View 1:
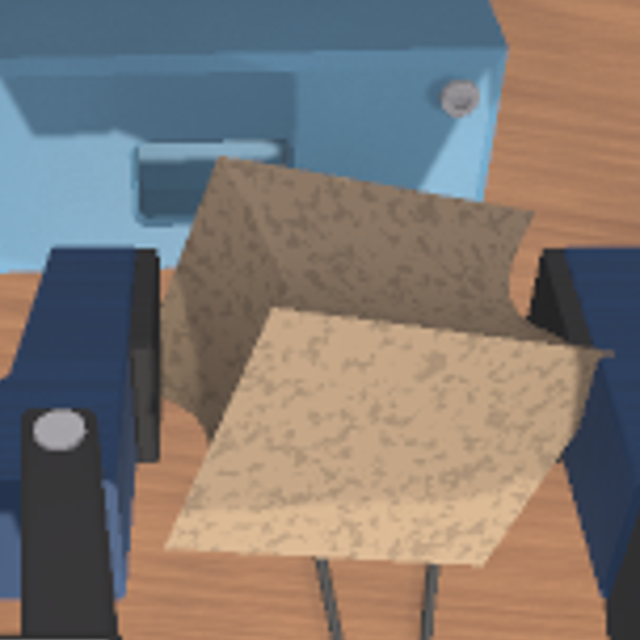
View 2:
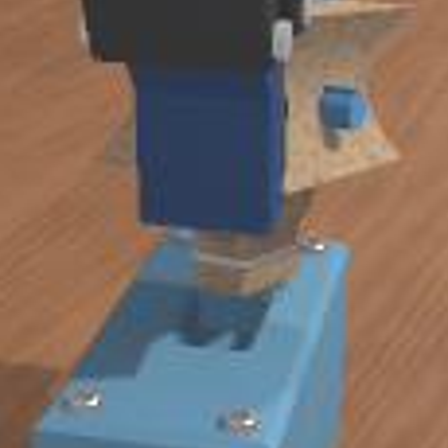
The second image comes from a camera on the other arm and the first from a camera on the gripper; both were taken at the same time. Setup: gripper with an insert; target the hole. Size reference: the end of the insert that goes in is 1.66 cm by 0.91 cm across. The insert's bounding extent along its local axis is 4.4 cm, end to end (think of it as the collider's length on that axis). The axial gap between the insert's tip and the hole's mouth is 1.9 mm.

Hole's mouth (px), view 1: [212, 184]
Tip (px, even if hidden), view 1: [289, 202]
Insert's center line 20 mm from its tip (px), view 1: [330, 304]
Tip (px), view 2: [245, 281]
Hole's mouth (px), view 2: [220, 317]
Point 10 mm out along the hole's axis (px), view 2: [221, 256]
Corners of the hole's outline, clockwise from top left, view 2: [197, 288], [269, 295], [245, 349], [168, 340]
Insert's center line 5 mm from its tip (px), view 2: [246, 250]
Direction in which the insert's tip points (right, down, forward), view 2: [-0.07, 0.98, 0.20]
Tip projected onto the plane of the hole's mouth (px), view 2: [244, 292]
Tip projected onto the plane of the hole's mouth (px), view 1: [288, 193]
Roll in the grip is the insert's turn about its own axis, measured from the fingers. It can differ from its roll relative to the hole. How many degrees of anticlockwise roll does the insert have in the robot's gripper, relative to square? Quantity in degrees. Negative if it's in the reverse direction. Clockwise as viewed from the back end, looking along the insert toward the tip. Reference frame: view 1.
-19
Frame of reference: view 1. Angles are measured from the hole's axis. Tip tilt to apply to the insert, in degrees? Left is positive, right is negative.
-9°
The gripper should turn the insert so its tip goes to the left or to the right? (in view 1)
So the tip goes to the right.
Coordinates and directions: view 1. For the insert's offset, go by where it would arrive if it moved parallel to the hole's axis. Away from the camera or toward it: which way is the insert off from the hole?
away
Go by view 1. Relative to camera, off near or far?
Far
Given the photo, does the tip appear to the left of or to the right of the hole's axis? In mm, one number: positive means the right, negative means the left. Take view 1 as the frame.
9.4
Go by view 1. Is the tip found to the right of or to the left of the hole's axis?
Right
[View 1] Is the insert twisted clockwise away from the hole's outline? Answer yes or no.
Yes
